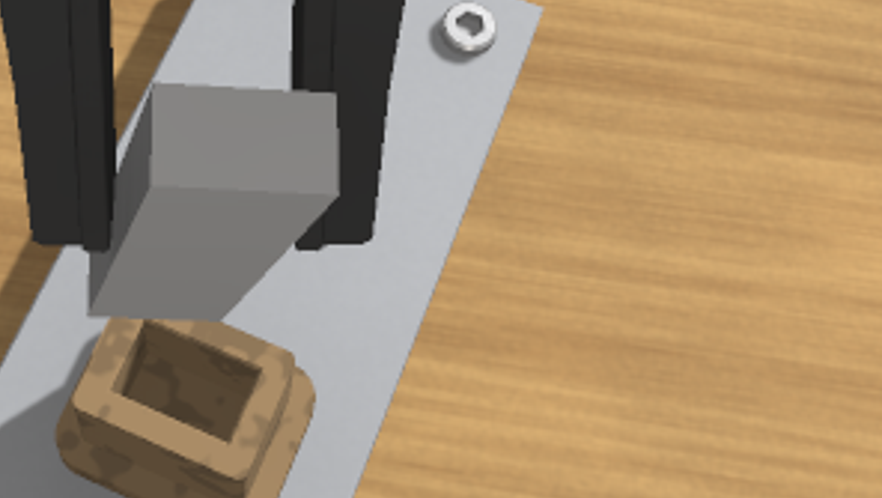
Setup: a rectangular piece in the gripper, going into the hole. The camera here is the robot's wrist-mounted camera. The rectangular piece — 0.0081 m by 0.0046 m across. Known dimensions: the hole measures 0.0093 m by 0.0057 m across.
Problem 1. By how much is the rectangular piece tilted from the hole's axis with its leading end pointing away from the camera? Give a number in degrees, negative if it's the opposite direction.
10
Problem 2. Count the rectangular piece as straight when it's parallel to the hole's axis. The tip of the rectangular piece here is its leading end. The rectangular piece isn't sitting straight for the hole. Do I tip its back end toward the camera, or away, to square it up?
Away
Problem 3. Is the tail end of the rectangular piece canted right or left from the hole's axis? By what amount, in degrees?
Right, 9°
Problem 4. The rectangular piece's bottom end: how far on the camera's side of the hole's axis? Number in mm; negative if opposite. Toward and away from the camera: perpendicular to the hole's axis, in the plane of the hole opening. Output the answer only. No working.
0.2
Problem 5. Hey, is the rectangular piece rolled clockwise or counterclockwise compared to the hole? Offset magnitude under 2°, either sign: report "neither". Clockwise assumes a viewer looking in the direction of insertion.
Counterclockwise
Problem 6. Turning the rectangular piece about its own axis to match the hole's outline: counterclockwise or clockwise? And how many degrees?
Clockwise, 24°
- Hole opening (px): (184, 379)
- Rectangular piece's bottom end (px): (155, 281)
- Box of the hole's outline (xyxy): [109, 319, 259, 441]
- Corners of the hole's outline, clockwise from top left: (143, 319), (259, 369), (227, 441), (109, 389)
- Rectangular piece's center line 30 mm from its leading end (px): (245, 139)
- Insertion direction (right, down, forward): [-0.01, 0.51, 0.86]
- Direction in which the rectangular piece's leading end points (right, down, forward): [-0.17, 0.36, 0.92]
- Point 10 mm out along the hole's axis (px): (182, 333)
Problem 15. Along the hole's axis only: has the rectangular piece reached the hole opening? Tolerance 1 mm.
No
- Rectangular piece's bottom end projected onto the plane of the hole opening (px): (163, 384)
